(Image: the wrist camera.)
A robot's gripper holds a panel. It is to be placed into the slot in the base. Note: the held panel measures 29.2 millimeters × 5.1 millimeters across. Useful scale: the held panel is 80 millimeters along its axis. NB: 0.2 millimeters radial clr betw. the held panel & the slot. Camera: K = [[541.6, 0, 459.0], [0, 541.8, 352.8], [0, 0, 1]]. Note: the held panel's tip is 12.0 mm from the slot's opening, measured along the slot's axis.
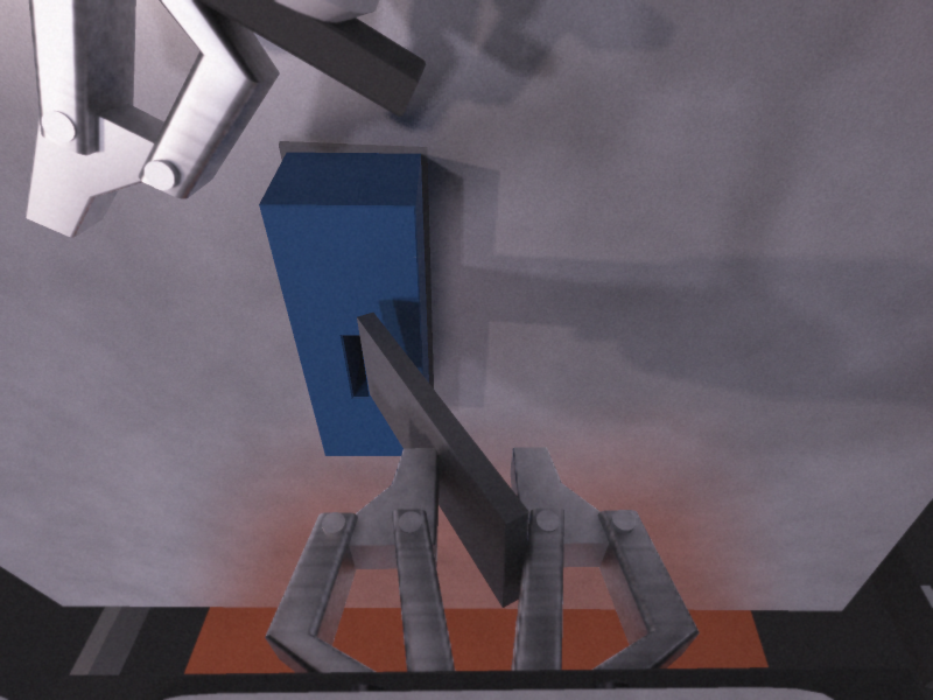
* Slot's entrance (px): [356, 368]
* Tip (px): [371, 354]
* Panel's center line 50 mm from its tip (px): [446, 463]
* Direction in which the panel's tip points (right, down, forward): [-0.47, -0.51, 0.72]
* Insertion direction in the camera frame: [-0.01, -0.69, 0.73]
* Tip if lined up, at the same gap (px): [351, 395]
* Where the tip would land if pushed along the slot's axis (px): [375, 329]
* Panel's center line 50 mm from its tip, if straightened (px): [348, 501]
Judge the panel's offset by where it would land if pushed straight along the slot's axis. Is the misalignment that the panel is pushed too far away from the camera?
No
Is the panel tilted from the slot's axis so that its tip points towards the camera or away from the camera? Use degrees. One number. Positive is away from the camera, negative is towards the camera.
14.5
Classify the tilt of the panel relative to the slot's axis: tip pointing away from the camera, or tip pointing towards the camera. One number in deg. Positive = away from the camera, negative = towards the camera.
14.5
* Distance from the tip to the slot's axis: 20 mm
